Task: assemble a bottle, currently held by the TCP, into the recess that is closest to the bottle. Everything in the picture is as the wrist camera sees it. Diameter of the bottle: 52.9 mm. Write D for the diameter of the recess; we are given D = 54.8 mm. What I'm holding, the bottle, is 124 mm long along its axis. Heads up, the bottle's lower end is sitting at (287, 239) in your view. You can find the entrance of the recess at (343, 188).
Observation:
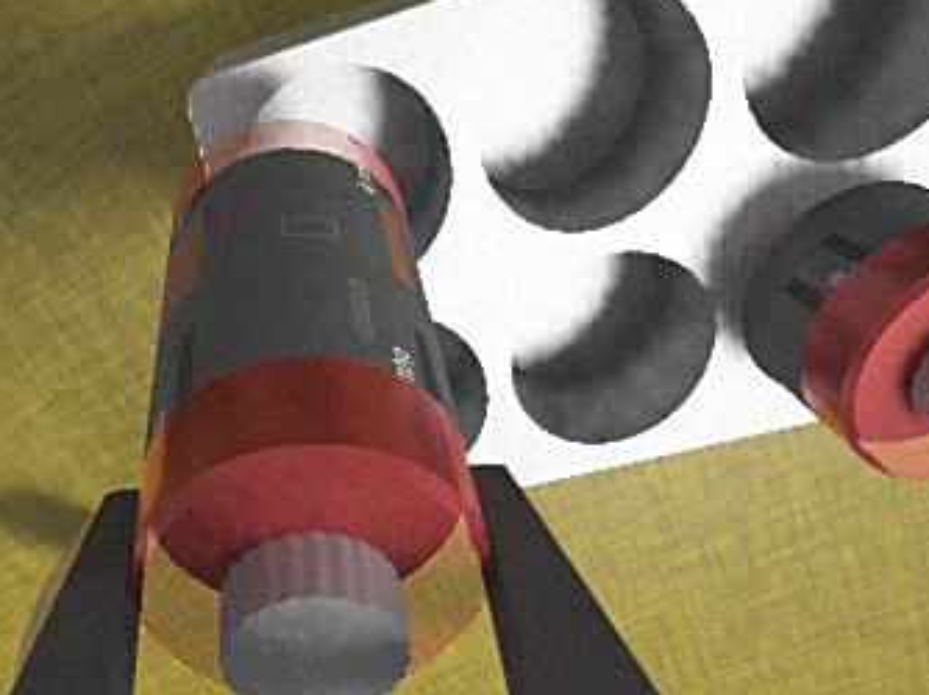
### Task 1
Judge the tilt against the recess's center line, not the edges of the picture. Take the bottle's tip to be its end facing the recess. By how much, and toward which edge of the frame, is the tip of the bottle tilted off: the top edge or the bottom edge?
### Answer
12° toward the top edge
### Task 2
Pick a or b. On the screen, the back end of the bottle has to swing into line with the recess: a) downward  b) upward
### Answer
b
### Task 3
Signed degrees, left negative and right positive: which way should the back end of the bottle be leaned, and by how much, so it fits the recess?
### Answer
-3°
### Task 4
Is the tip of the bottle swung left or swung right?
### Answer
It's swung left.
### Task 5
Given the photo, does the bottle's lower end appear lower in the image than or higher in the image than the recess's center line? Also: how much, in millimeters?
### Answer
Lower, 5 mm
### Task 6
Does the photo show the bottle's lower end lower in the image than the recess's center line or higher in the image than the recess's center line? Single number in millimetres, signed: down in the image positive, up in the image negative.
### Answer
5
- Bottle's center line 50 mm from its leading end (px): (295, 361)
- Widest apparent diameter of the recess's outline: 235 px
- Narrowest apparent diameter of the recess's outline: 215 px
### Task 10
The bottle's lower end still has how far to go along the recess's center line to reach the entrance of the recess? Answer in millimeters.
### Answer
Can't tell exactly from nearly end-on: probably 12 to 39 mm. A side view would help.
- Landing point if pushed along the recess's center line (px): (290, 207)
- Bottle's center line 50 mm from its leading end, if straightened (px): (282, 307)
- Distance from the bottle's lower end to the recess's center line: 14 mm
